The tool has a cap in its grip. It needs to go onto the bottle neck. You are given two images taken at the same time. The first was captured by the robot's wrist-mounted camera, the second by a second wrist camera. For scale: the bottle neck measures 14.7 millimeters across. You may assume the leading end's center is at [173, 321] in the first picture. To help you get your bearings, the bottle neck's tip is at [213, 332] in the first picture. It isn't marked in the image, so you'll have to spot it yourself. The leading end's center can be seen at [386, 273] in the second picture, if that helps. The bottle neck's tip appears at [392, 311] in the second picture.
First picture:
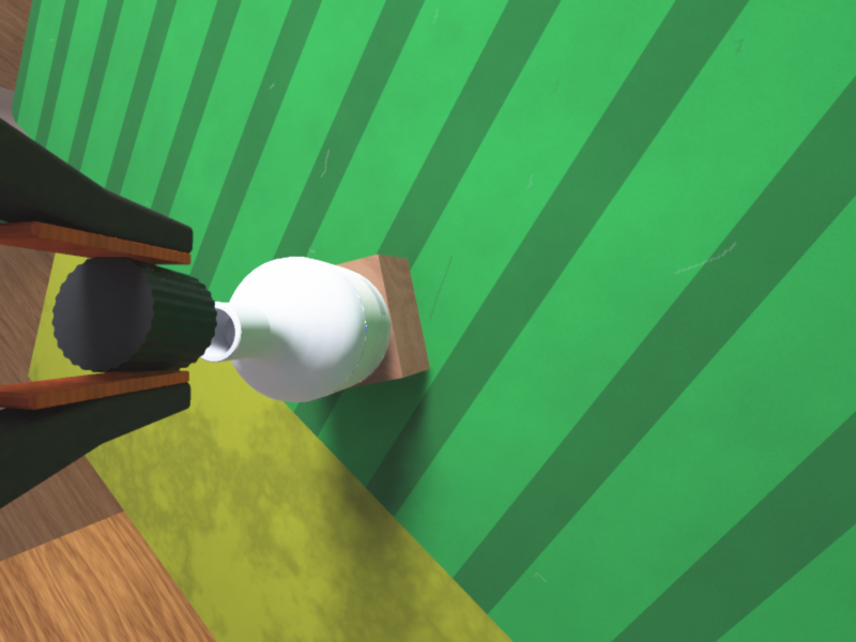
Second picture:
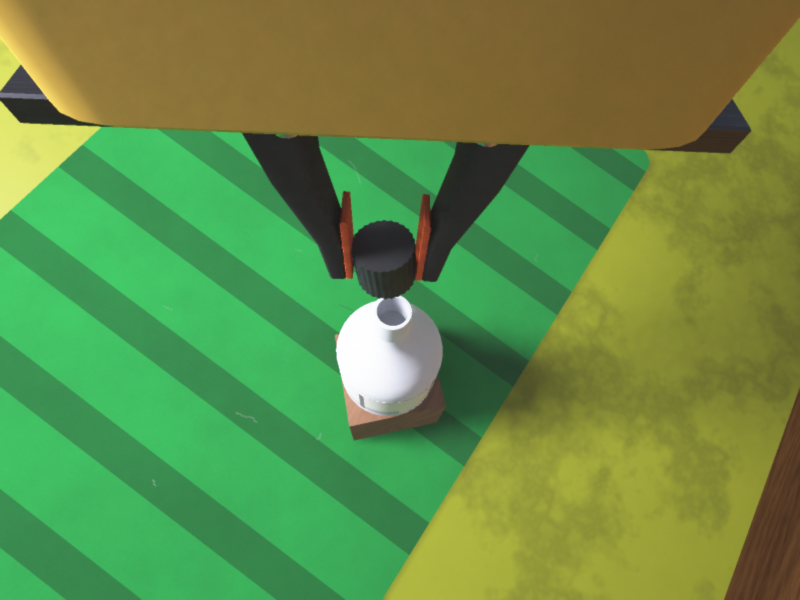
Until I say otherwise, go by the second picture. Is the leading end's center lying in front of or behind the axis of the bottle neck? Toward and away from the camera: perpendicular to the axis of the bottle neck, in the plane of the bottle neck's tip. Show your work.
The second picture: leading end at [386, 273], bottle neck at [392, 311]
The first picture: leading end at [173, 321], bottle neck at [213, 332]
Let g be the gap along the axis, d the offset away from the second picture's camera, and s the offset to the right in the second picture
s ≈ -2.8 mm
In the second picture it looks 12.3 mm out along the axis: 0.44 g + 0.9 d + 0.02 s = 12.3
In the first picture it looks 7.2 mm out along the axis: 0.63 g - 0.78 d + 0.06 s = 7.2
Solving: g = 17.9 mm, d = 5.0 mm
Answer: behind

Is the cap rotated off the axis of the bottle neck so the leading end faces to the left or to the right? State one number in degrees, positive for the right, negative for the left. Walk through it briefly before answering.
Leading end at [386, 273]
10 mm back along its center line: [384, 256]
If it were straight, that would be at [387, 257]
The difference has a component of 3.3 px to the left
At about 3.19 px/mm, that's 3.3 / 3.19 = 1.0 mm
Its tail end leans asin(1.0 / 10) = 6° that way, so its leading end points to the right
Answer: 6

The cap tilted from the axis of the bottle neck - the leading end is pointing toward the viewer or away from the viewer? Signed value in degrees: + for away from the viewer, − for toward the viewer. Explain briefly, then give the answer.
Leading end at [386, 273]
10 mm back along its center line: [384, 256]
If it were straight, that would be at [387, 257]
The difference has a component of 0.9 px away from the viewer
At about 2.66 px/mm, that's 0.9 / 2.66 = 0.3 mm
Its tail end leans asin(0.3 / 10) = 2° that way, so its leading end points toward the viewer
Answer: -2
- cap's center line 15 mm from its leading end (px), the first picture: [105, 312]
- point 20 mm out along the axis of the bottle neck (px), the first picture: [143, 334]
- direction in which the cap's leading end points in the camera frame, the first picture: [0.18, 0.10, 0.98]
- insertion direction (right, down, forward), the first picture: [0.21, 0.00, 0.98]
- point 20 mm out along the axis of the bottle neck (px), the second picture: [394, 284]
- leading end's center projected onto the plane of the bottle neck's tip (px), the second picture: [385, 298]
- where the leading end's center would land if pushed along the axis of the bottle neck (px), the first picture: [232, 321]

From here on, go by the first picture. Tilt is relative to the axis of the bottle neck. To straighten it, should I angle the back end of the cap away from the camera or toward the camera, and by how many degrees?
Away from the camera, 2 degrees

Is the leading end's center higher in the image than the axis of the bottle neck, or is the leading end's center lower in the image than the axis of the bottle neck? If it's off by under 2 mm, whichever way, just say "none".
higher

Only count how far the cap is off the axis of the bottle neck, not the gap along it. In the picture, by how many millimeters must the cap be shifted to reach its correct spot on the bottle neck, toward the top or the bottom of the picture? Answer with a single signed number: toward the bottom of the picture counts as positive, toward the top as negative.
+2.5 mm
